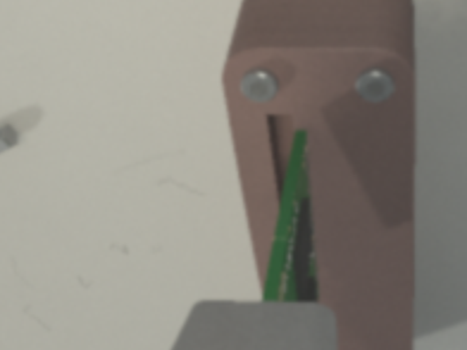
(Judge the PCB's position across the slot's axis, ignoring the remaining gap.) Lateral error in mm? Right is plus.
3.2 mm
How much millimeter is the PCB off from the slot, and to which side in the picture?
3.2 mm to the right
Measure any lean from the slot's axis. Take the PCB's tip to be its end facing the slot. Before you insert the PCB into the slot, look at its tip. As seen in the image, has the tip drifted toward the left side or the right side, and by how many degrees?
The right side, 1.8 degrees
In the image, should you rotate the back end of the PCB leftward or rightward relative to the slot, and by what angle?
Rightward, 1.8°
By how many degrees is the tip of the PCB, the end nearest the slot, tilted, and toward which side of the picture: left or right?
1.8° to the right
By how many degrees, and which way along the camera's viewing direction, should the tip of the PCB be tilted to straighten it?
8.9° toward the camera
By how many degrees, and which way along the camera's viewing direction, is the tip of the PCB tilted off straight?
8.9° away from the camera
